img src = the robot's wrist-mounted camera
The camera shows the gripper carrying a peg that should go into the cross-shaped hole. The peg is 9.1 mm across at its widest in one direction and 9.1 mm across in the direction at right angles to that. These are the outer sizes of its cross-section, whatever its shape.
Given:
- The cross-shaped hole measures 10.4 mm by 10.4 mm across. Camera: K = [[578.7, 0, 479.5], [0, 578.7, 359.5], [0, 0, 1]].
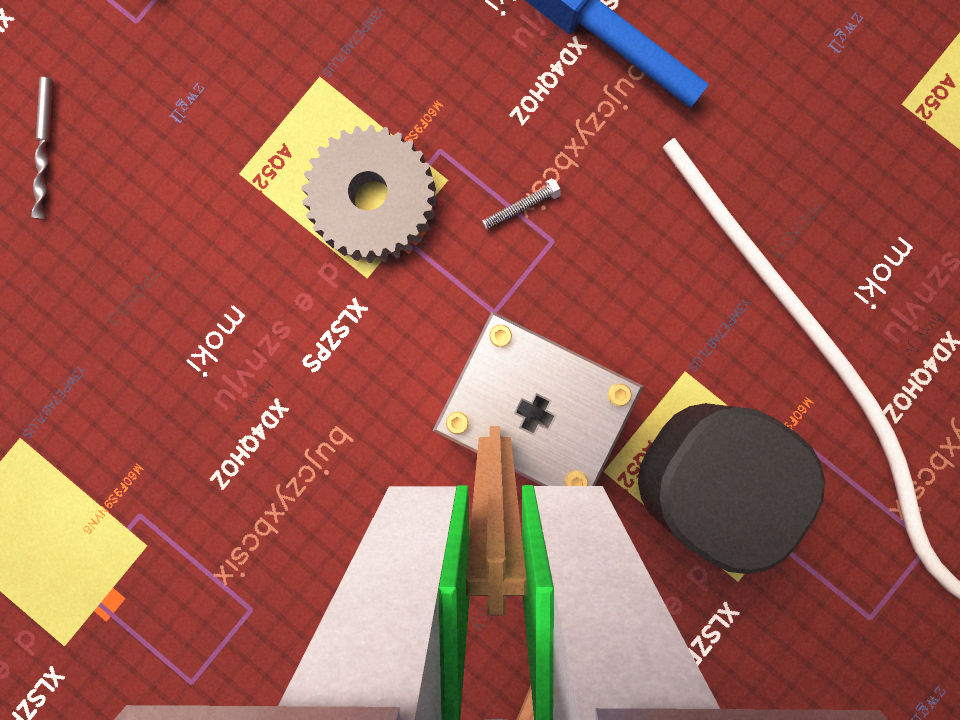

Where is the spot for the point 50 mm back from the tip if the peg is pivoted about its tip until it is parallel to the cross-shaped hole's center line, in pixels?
(497, 469)
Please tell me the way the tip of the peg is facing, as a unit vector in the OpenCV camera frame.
[0.02, -0.14, 0.99]
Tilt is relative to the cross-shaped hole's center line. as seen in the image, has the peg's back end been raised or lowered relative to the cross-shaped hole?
it's been lowered.
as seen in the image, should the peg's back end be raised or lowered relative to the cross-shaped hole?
it should be raised.
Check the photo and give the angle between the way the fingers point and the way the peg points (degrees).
0.0°
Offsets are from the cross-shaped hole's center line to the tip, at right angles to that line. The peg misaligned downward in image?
Yes
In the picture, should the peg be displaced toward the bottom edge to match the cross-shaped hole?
No
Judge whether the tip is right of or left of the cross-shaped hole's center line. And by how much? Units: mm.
Left, 12 mm
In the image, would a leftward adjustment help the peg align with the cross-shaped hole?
No
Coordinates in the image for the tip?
(494, 441)
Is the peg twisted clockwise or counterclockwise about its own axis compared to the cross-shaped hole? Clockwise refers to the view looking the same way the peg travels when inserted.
Counterclockwise
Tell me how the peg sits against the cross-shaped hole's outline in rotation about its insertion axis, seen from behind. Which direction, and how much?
Counterclockwise, 26.9 degrees
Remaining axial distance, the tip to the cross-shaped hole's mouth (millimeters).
Can't tell exactly from nearly end-on: roughly 0 to 13 mm. A look from the side would help.
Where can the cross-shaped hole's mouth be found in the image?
(535, 414)
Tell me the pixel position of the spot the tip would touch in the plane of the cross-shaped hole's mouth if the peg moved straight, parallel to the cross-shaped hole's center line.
(494, 440)
